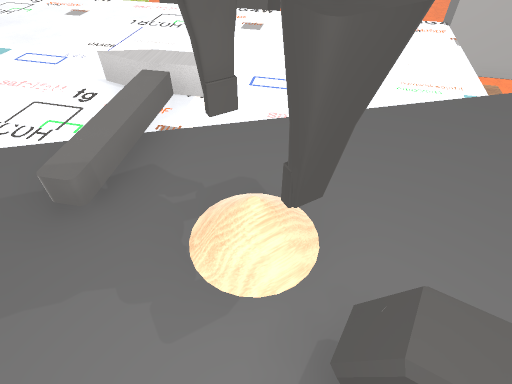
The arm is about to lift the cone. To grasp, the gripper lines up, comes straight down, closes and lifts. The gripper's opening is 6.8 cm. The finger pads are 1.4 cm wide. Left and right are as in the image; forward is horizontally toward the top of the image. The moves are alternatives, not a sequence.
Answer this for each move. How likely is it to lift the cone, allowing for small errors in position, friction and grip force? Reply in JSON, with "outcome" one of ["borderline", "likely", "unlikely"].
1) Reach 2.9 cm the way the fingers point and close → {"outcome": "unlikely"}
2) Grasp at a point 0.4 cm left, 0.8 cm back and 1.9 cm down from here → {"outcome": "unlikely"}
